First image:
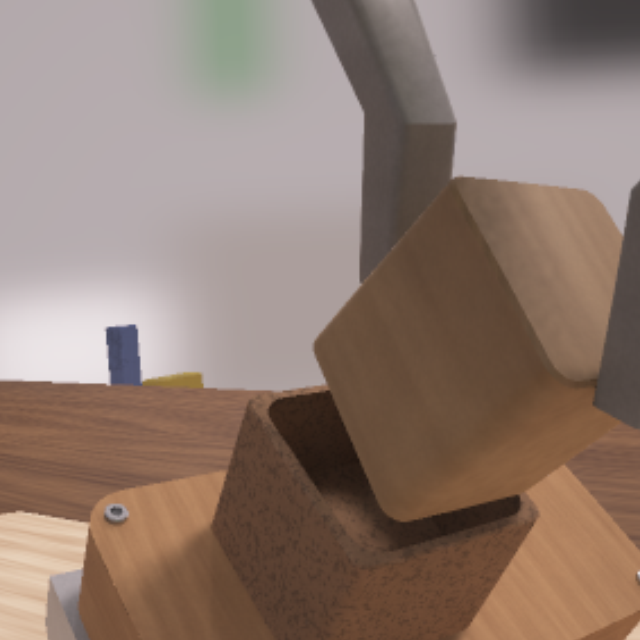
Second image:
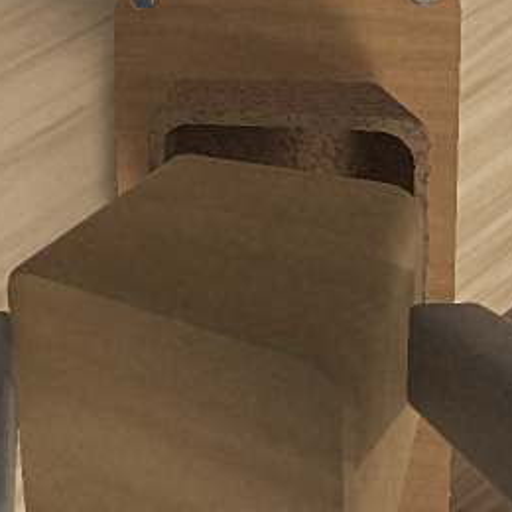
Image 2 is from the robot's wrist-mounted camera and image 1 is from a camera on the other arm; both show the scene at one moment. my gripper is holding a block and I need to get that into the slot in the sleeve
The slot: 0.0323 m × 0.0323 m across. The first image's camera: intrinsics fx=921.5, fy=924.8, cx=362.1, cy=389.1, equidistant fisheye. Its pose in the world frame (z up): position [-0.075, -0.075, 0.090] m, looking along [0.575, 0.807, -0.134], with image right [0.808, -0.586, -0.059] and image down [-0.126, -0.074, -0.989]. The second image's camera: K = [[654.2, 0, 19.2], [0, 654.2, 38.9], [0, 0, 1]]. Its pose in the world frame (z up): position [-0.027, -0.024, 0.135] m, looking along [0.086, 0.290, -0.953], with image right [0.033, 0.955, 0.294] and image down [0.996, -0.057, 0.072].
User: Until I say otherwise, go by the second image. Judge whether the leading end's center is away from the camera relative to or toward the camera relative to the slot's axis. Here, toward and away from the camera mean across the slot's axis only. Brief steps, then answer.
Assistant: The second image: leading end at (282, 280), slot at (279, 241)
The first image: leading end at (423, 417), slot at (396, 456)
Let g be the gap along the axis, d the offset away from the second image's camera, and s the offset to the right in the second image
s ≈ -0.2 mm
In the second image it looks 4.7 mm out along the axis: 0.37 g + 0.93 d = 4.7
In the first image it looks 7.0 mm out along the axis: 0.78 g + 0.52 d + 0.36 s = 7.0
Solving: g = 7.8 mm, d = 2.0 mm
Final answer: away
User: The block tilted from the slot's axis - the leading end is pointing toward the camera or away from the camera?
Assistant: toward
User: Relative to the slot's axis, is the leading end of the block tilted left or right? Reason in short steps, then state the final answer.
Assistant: Leading end at (282, 280)
30 mm back along its center line: (184, 425)
If it were straight, that would be at (297, 436)
The difference has a component of 115.6 px left
At about 11.98 px/mm, that's 115.6 / 11.98 = 9.6 mm
Its tail end leans asin(9.6 / 30) = 19° that way, so its leading end points right
Final answer: right
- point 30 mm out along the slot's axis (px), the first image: (468, 298)
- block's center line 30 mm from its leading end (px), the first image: (550, 302)
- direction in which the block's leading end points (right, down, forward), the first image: [-0.50, 0.51, 0.70]
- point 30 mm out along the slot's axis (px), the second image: (292, 362)
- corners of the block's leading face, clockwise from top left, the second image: (170, 154), (417, 191), (414, 430), (178, 349)
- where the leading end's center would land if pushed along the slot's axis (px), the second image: (279, 256)
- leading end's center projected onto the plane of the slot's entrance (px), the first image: (406, 454)
